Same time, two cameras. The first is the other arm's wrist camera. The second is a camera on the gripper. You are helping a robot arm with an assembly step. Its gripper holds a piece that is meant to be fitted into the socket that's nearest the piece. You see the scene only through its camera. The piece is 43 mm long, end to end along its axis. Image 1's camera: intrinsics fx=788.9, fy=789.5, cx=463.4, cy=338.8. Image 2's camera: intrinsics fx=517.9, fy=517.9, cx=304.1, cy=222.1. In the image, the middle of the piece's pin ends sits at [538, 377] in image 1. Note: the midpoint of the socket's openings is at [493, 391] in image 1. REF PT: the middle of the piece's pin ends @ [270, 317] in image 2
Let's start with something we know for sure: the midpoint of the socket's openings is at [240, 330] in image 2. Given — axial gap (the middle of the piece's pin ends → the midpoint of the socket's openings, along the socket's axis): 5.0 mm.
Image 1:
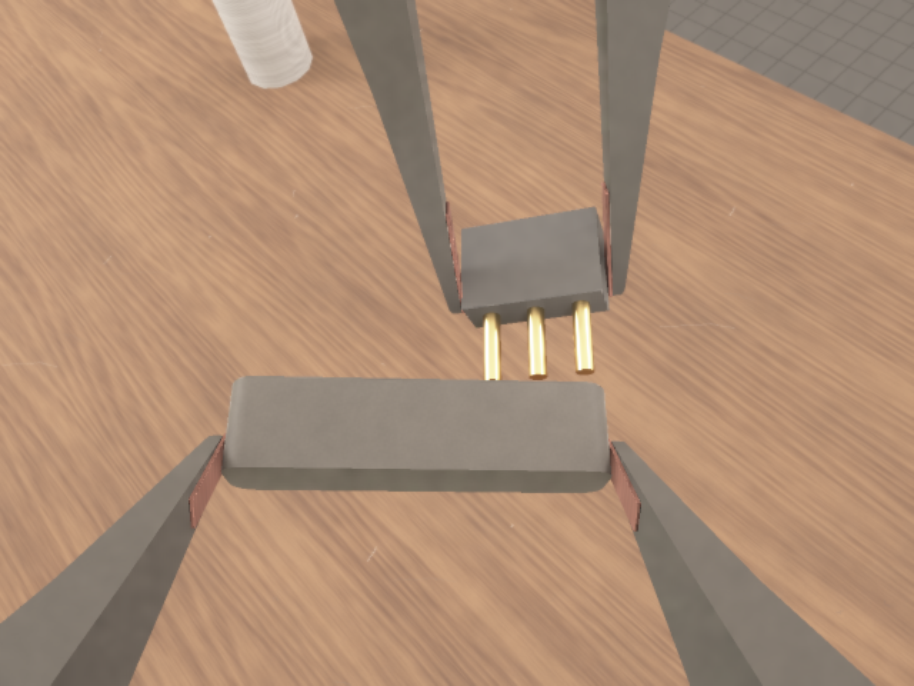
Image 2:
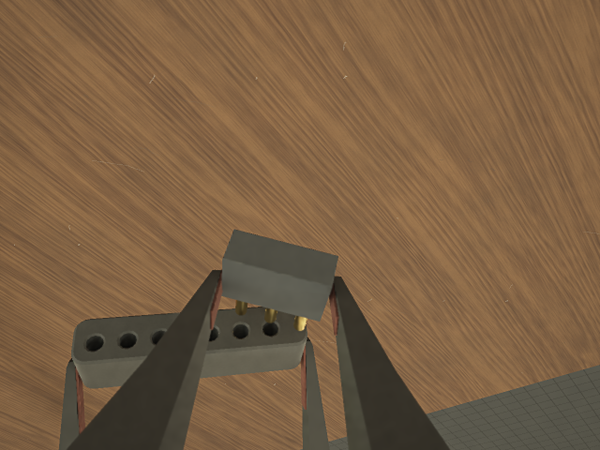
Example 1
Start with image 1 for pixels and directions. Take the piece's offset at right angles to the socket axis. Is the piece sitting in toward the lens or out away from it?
out

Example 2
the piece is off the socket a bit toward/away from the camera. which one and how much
away, 3.4 mm

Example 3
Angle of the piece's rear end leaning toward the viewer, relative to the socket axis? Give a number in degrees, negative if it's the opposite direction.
+3

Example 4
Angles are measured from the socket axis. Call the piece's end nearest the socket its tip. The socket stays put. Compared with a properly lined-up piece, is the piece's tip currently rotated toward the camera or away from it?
The tip is rotated 3° away from the camera.

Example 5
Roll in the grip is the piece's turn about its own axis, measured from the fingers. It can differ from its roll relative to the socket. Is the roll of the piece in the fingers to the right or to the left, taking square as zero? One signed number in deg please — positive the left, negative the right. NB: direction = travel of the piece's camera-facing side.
+11

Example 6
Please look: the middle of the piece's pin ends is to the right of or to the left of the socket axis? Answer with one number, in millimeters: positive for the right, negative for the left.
+11.3

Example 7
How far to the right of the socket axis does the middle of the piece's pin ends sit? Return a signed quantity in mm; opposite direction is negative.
+11.3

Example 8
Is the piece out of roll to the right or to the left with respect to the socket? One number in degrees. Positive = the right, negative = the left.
-21
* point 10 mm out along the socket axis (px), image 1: [493, 355]
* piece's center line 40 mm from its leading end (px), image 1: [532, 240]
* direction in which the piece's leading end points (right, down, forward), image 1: [0.00, 0.92, -0.39]
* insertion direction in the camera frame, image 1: [0.00, 0.90, -0.44]
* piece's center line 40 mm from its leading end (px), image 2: [280, 262]
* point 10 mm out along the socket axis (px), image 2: [241, 317]
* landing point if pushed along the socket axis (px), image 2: [269, 324]
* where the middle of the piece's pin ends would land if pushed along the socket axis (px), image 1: [539, 395]

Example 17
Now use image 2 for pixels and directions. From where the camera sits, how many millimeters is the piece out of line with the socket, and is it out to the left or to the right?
10.9 mm, to the right

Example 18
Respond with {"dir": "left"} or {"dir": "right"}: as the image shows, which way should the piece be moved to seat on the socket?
{"dir": "left"}

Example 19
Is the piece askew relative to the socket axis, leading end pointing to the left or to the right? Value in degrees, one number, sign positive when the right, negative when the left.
-1

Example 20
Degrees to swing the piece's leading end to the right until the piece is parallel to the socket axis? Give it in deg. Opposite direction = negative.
+1

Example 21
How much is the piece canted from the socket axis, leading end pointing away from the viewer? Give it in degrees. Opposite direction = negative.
+3

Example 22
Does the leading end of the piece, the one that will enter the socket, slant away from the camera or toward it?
away
